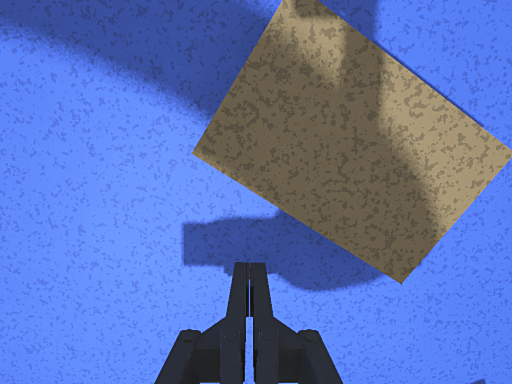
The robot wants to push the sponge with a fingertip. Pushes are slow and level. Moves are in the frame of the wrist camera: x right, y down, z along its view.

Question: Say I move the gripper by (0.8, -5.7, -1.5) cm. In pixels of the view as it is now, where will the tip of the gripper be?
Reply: (267, 160)

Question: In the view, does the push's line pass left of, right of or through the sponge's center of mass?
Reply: Left of it

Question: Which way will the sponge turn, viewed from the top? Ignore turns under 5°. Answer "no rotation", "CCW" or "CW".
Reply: CW
